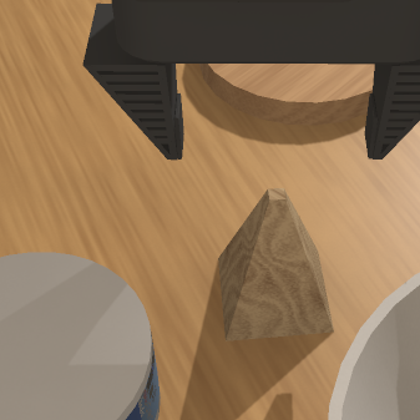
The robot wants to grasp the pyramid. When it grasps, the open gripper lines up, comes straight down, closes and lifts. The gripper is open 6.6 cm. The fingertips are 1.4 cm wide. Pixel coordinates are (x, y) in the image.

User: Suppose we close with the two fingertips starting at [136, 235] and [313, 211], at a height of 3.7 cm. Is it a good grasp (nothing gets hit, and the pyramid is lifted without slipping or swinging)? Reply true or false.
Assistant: true
